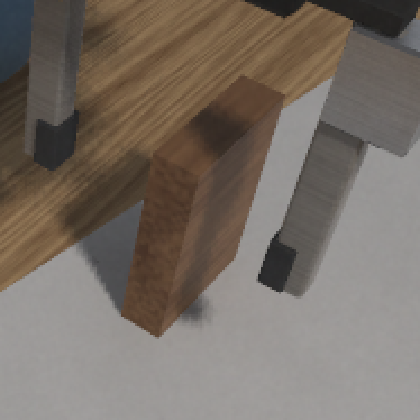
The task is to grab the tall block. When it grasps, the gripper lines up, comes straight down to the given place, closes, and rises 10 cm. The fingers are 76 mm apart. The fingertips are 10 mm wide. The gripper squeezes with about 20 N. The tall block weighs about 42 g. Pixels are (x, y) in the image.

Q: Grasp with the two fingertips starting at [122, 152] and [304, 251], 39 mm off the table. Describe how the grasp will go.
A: It's held firmly, and lifts cleanly.
